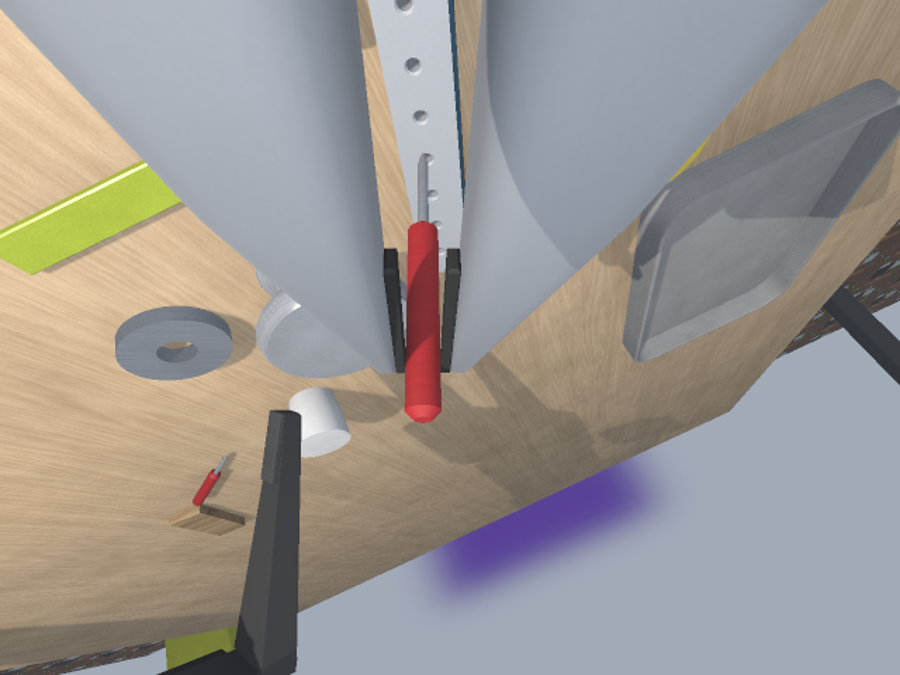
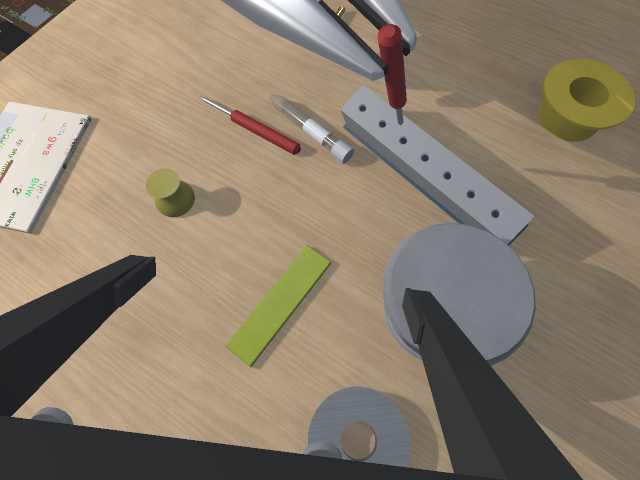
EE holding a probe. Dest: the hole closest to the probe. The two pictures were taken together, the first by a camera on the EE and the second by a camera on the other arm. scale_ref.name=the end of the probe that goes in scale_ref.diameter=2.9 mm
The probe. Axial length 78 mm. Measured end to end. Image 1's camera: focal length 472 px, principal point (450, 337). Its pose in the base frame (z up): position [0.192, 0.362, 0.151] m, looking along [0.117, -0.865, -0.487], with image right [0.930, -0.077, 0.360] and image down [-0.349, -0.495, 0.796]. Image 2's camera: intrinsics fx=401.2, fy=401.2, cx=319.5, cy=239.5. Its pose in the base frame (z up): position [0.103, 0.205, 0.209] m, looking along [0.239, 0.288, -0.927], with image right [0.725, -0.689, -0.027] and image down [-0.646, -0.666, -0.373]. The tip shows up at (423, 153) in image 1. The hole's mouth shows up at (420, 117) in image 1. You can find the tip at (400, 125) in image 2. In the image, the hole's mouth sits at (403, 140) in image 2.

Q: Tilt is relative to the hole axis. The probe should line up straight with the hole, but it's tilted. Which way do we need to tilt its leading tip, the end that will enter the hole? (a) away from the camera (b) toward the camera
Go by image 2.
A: b
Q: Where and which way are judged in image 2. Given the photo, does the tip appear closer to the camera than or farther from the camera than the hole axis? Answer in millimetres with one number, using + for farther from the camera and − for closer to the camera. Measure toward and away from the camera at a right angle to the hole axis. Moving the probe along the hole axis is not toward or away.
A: +0.9
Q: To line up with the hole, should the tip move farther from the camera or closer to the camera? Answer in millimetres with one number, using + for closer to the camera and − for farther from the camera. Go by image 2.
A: +0.9
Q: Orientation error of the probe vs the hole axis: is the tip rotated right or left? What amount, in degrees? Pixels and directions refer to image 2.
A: 0 degrees
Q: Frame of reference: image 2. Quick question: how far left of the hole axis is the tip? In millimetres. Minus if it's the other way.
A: +0.6
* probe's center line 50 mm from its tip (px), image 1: (423, 304)
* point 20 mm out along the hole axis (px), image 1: (423, 162)
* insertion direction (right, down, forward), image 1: [-0.07, -0.86, 0.50]
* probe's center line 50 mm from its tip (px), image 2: (394, 75)
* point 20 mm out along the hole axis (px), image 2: (402, 124)
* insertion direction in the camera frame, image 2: [0.24, 0.17, 0.96]
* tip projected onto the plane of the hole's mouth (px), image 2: (402, 139)
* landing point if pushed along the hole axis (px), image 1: (420, 114)
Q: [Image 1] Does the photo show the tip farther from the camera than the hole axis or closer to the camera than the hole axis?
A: closer
